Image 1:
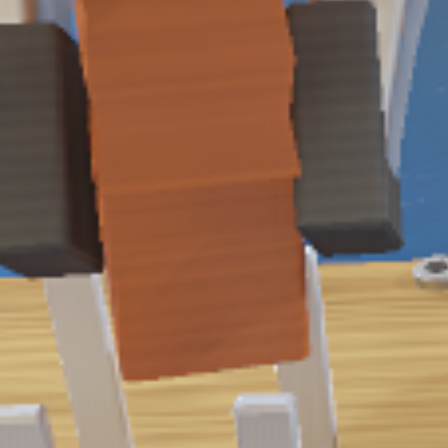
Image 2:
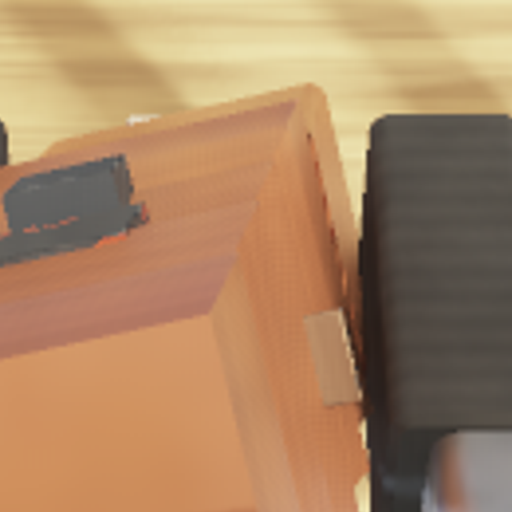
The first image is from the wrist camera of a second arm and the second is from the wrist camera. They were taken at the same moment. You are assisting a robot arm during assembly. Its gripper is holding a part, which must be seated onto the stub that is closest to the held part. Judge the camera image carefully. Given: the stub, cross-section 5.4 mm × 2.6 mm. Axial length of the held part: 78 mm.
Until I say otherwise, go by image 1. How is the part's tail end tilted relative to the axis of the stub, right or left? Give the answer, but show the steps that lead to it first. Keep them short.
Leading end at [209, 331]
20 mm back along its center line: [189, 126]
If it were straight, that would be at [175, 126]
The difference has a component of 13.9 px right
At about 12.54 px/mm, that's 13.9 / 12.54 = 1.1 mm
Its tail end leans asin(1.1 / 20) = 3° that way, so its leading end points left
Answer: Right

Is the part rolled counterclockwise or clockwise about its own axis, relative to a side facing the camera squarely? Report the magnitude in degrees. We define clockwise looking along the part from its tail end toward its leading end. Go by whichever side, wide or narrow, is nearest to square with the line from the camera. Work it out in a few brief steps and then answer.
Across its leading end, its midline runs from [115, 343] to [300, 320]
Square to the camera, that would run from [115, 339] to [301, 323]
So it's rolled about 4° counterclockwise
Answer: Counterclockwise, 4°

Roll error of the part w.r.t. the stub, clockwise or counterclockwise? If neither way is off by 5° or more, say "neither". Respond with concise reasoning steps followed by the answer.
Across its leading end, its midline runs from [115, 343] to [300, 320]
Matched to the stub, that would run from [116, 331] to [301, 331]
So it's rolled about 14° counterclockwise
Answer: Counterclockwise

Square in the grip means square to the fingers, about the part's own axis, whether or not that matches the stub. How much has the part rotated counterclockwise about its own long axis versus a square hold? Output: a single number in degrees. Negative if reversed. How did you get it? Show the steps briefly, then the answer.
Across its leading end, its midline runs from [115, 343] to [300, 320]
Square in the fingers, that would run from [116, 331] to [301, 331]
So it's rolled about 14° counterclockwise
Answer: 14

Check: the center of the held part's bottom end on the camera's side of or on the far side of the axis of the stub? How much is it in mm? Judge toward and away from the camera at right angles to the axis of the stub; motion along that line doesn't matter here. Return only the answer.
Far side, 1.6 mm
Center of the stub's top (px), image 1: [262, 399]
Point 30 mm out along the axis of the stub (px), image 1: [218, 95]
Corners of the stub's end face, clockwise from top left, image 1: [239, 395], [287, 393], [286, 403], [237, 405]
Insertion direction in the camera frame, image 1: [0.03, 0.82, 0.57]
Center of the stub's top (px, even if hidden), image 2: [145, 190]
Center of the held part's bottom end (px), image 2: [209, 226]
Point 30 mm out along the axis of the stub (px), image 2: [110, 291]
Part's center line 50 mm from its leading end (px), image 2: [89, 471]
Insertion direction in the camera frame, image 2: [0.03, -0.16, 0.99]
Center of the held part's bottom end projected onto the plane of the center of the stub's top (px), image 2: [213, 206]
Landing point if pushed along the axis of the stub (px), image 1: [219, 395]

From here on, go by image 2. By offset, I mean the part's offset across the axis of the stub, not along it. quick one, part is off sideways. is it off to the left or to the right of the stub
to the right

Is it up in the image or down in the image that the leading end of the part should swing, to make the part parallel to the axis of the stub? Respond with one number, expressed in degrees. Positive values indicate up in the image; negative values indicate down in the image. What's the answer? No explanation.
0
